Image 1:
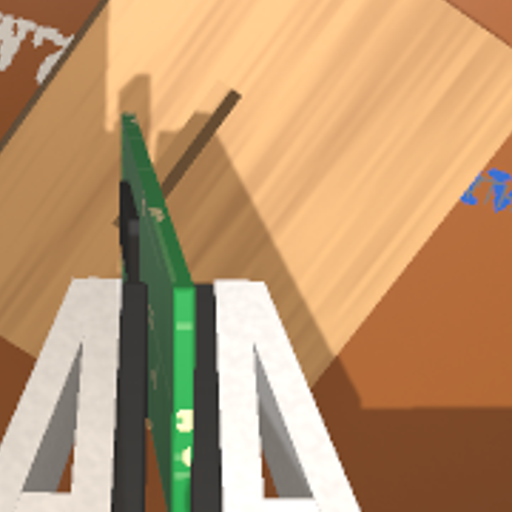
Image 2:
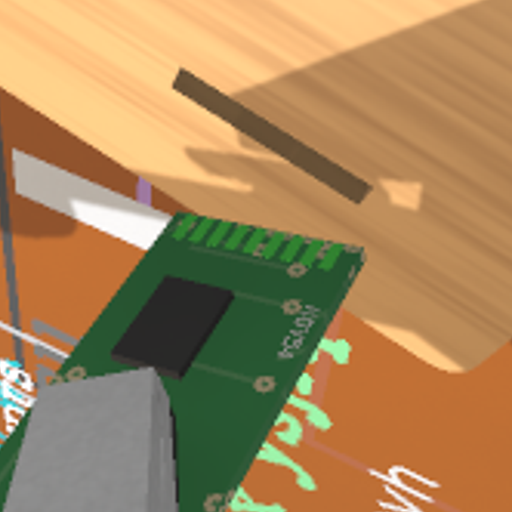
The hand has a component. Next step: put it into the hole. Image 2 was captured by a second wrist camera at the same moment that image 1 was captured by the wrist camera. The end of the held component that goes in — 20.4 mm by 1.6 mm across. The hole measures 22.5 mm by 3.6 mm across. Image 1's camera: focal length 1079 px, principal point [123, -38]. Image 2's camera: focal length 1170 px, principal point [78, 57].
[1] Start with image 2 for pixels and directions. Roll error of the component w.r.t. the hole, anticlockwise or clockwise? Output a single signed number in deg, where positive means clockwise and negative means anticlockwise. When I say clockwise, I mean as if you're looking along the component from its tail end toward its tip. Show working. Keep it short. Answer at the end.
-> Across its tip, its midline runs from [179, 215] to [365, 252]
Matched to the hole, that would run from [183, 174] to [355, 294]
So it's rolled about 35° anticlockwise
=> -35

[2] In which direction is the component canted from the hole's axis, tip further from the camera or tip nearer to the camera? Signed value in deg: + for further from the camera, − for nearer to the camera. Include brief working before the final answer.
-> Tip at [267, 233]
20 mm back along its center line: [172, 378]
If it were straight, that would be at [177, 389]
The difference has a component of 6.0 px nearer to the camera
At about 5.43 px/mm, that's 6.0 / 5.43 = 1.1 mm
Its tail end leans asin(1.1 / 20) = 3° that way, so its tip points further from the camera
=> +3

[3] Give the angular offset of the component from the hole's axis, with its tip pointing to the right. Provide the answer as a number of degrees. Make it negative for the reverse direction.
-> +3

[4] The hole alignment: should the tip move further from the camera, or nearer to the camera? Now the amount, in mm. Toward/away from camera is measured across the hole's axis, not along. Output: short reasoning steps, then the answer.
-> Image 2: tip at [267, 233], hole at [269, 135]
Image 1: tip at [127, 197], hole at [176, 160]
Let g be the gap along the axis, d the offset away from image 2's camera, and s the offset to the right in image 2
s ≈ 4.8 mm
In image 2 it looks 8.3 mm out along the axis: 0.76 g + 0.65 d - 0.02 s = 8.3
In image 1 it looks 3.1 mm out along the axis: 0.35 g - 0.65 d + 0.68 s = 3.1
Solving: g = 7.4 mm, d = 4.2 mm
=> 4.2 mm nearer

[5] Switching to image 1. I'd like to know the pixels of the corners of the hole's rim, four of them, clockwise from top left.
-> [218, 79], [242, 95], [136, 239], [111, 223]

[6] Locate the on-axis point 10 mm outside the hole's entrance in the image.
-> [182, 191]

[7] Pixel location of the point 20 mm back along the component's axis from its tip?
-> [147, 273]

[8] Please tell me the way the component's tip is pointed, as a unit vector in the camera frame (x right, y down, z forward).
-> [-0.09, -0.16, 0.98]

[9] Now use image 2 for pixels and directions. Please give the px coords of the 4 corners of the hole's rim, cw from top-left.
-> [181, 66], [373, 187], [358, 205], [170, 87]

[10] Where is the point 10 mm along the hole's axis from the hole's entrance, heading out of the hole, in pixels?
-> [228, 202]

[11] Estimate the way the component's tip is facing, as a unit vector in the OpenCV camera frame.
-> [0.53, -0.54, 0.65]

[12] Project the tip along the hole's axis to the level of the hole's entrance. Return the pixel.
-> [296, 183]

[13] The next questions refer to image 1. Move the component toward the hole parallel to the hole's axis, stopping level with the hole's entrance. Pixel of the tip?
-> [126, 174]
